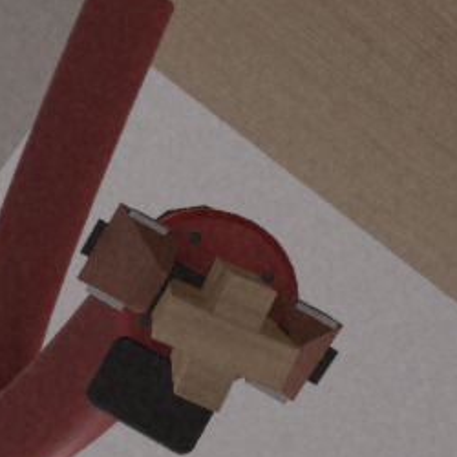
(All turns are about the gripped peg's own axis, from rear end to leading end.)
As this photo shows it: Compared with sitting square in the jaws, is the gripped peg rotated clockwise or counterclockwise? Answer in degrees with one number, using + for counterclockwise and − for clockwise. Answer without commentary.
+6
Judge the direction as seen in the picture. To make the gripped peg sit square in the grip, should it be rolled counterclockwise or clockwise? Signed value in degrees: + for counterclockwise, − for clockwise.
-6
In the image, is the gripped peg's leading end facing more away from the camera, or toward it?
Toward
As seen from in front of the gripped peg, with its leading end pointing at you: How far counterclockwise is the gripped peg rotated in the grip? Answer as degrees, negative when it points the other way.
+6
